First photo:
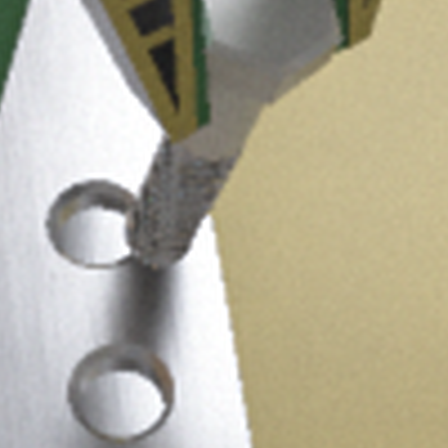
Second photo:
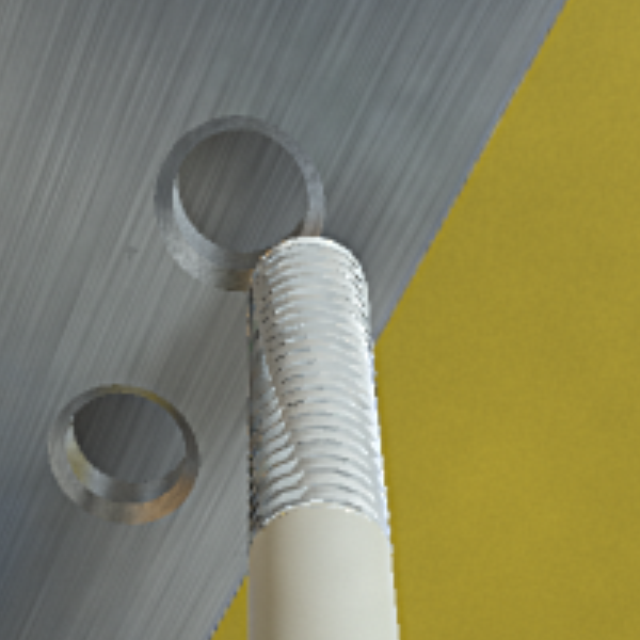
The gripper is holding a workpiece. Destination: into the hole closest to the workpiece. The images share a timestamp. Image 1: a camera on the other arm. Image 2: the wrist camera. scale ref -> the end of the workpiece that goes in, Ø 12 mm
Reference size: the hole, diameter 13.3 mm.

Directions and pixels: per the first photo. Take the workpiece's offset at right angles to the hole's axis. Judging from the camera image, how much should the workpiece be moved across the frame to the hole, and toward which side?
9.8 mm toward the left
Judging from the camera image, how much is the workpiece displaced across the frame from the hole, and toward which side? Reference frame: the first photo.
9.8 mm toward the right
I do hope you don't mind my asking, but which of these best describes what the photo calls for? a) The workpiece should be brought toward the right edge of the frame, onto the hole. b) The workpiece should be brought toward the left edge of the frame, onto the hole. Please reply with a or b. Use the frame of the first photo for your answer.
b
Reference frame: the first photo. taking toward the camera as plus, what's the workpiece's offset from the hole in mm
+2.0 mm
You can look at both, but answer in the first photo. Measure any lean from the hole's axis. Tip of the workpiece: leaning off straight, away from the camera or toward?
Away
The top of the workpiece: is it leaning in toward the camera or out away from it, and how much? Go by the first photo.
In toward the camera, 6 degrees
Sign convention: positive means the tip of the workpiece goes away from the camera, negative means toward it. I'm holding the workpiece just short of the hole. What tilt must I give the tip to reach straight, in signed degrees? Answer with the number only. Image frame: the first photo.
-6
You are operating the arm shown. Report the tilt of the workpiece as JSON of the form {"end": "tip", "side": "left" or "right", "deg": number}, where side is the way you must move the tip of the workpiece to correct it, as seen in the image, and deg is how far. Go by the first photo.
{"end": "tip", "side": "right", "deg": 9}
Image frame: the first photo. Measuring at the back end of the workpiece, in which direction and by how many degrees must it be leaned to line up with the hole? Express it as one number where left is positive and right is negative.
+9°
